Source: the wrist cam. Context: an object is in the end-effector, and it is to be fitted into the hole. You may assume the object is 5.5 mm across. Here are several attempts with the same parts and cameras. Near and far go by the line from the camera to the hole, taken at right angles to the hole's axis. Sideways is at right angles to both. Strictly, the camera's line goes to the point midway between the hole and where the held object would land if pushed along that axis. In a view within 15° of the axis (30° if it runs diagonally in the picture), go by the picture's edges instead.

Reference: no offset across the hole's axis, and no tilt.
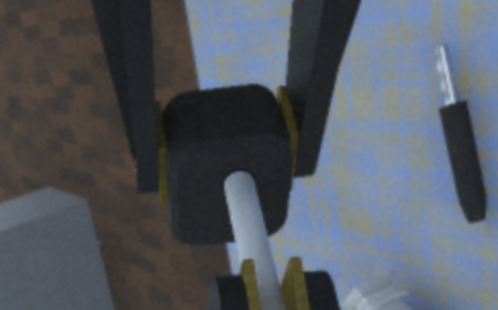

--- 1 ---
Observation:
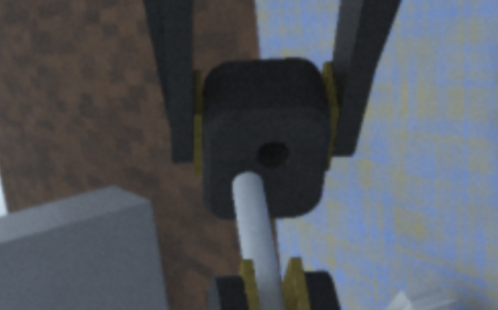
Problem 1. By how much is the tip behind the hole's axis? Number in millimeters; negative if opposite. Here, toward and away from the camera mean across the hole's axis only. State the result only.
4
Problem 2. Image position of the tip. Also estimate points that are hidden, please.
(247, 184)

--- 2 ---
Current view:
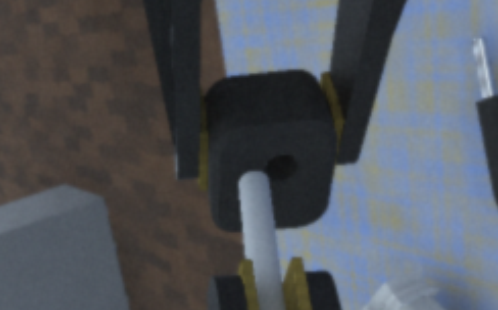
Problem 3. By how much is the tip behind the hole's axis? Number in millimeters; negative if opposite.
1
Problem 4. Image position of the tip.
(253, 183)

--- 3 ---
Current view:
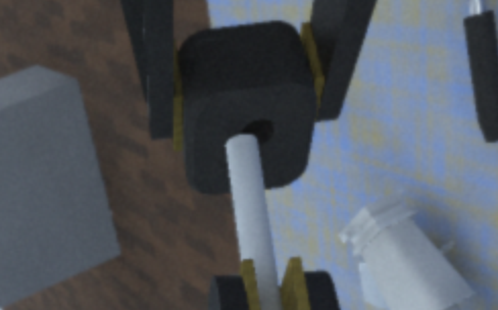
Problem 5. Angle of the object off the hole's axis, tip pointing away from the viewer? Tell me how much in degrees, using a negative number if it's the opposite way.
-11.1
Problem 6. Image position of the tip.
(241, 143)

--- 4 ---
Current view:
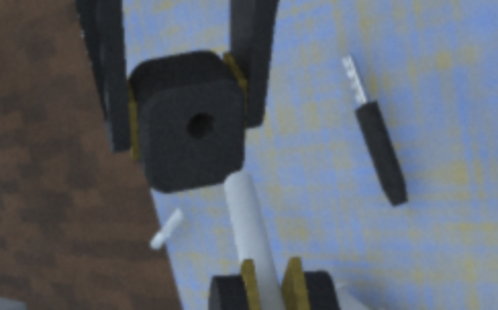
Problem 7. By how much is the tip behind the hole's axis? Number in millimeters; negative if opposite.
-1
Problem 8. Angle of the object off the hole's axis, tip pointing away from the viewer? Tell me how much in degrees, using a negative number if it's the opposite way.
-3.5
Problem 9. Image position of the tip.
(238, 183)
